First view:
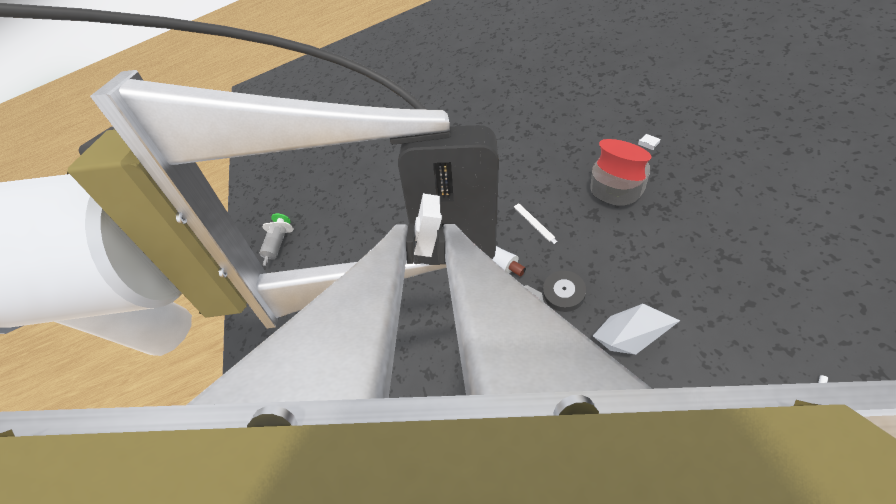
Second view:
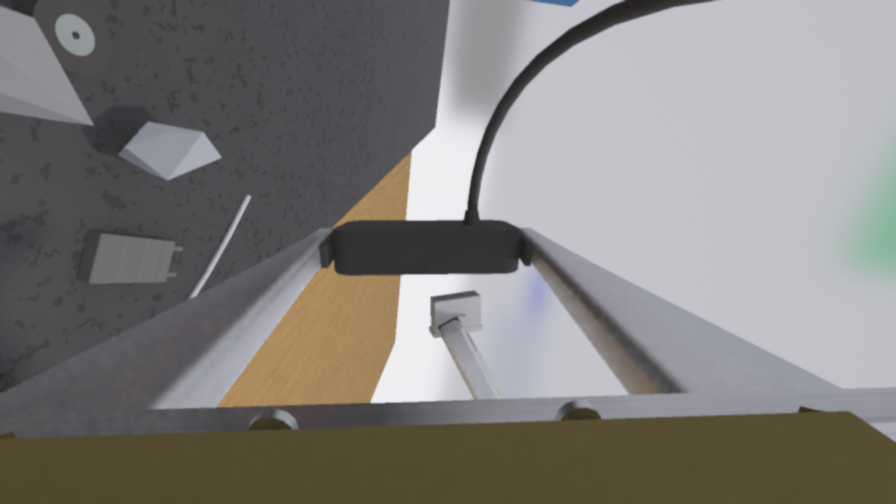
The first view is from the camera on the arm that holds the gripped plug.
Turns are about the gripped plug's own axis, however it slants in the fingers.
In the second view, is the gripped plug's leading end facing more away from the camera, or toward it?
toward
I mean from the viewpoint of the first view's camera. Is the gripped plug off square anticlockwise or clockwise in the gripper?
clockwise
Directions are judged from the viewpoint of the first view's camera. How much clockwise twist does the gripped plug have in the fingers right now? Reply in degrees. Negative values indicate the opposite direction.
11
